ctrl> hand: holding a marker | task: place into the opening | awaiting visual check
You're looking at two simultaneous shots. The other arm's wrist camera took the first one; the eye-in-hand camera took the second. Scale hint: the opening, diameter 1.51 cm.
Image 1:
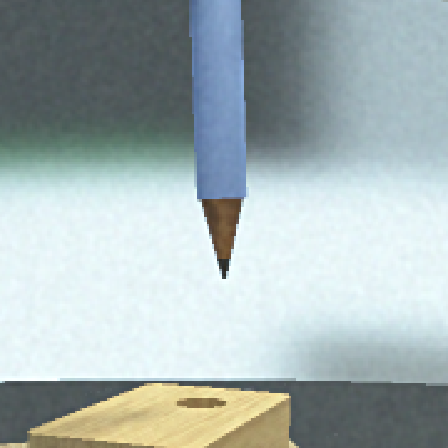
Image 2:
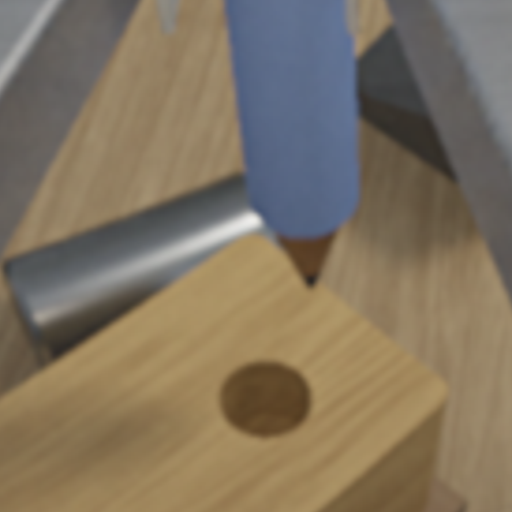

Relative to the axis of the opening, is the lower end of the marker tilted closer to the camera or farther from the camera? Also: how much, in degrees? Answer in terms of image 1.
Farther, 1 degree
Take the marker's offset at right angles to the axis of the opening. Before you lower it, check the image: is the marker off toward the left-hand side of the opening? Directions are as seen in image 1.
No
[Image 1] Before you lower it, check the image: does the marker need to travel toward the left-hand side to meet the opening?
Yes
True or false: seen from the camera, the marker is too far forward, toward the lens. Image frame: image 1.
False
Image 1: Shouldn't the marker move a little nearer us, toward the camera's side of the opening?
Yes
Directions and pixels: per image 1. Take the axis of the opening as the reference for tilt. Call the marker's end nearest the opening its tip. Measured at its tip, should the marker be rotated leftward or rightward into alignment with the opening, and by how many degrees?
Leftward, 2°
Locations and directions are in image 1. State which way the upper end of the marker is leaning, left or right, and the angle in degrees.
Left, 2 degrees
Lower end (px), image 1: (224, 278)
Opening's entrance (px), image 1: (201, 402)
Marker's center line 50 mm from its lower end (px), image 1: (218, 104)
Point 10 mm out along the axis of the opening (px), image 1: (201, 368)
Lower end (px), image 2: (310, 285)
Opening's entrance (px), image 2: (265, 398)
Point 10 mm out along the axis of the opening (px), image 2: (264, 370)
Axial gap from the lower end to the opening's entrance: 35.8 mm
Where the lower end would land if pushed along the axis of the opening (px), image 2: (310, 396)
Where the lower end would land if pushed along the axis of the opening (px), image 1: (223, 400)
